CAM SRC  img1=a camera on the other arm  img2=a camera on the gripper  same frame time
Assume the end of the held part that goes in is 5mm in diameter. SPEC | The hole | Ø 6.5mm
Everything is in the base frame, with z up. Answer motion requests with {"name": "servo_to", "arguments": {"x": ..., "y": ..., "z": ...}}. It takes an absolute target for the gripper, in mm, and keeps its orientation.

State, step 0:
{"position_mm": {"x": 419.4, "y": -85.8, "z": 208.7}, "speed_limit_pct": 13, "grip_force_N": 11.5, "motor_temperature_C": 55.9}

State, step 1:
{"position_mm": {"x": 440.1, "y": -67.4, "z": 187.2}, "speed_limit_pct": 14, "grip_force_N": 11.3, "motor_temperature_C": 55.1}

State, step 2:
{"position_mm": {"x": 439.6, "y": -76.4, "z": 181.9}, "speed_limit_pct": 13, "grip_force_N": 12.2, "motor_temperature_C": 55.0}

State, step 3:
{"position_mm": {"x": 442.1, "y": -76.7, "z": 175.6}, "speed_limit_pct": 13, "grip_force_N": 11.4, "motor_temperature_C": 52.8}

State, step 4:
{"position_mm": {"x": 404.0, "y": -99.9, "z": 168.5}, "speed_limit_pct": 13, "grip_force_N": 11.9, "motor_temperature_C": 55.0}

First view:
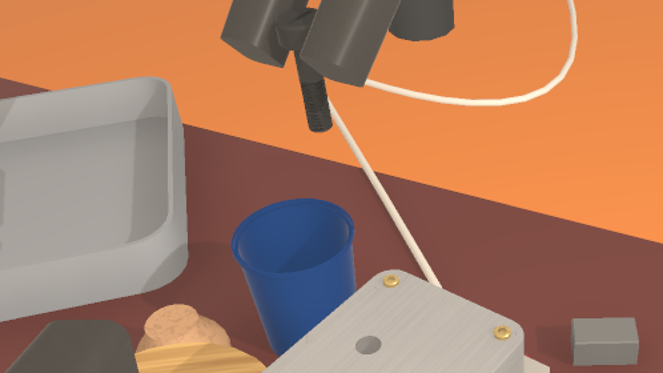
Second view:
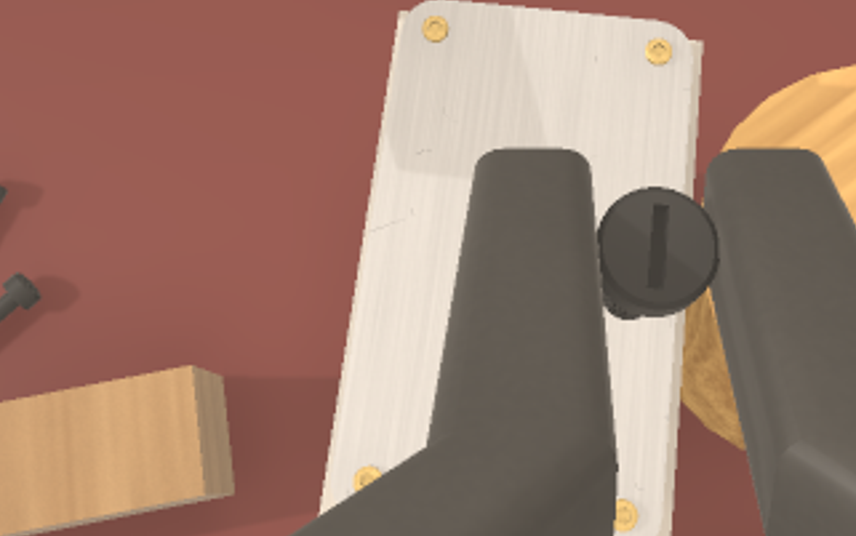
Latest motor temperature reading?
55.0 C
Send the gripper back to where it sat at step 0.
{"name": "servo_to", "arguments": {"x": 419.4, "y": -85.8, "z": 208.7}}
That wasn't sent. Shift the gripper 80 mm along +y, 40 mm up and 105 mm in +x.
{"name": "servo_to", "arguments": {"x": 509.0, "y": -19.9, "z": 208.5}}
